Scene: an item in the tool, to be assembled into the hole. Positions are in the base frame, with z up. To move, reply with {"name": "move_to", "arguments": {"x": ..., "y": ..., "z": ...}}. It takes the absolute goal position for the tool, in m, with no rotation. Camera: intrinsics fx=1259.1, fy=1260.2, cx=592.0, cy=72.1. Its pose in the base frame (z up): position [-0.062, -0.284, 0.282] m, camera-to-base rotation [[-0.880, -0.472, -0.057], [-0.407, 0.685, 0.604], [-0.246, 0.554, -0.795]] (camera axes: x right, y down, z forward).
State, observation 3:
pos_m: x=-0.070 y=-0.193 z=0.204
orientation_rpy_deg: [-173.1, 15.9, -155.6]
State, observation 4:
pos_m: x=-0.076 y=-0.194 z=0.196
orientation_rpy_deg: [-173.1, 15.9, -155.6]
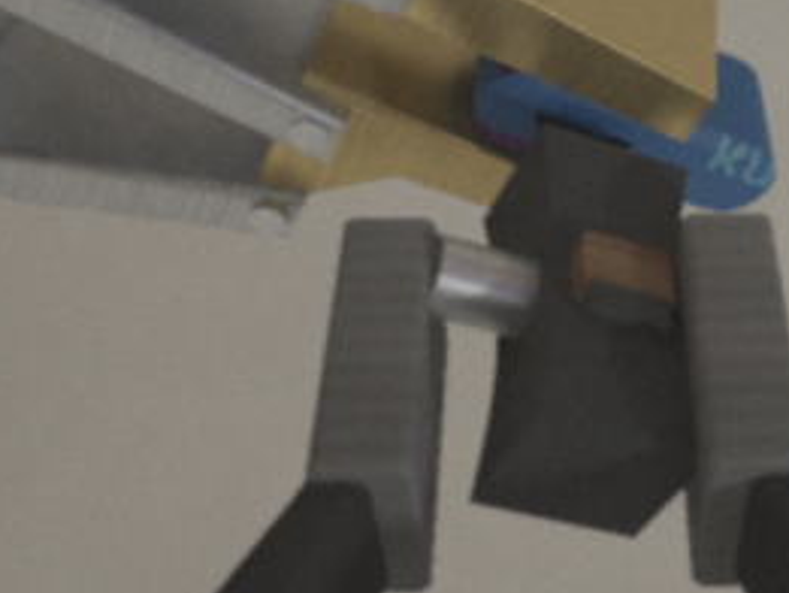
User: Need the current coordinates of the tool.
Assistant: x=-0.076 y=-0.194 z=0.196

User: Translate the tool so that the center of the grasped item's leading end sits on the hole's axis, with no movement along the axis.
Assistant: {"name": "move_to", "arguments": {"x": -0.076, "y": -0.194, "z": 0.196}}
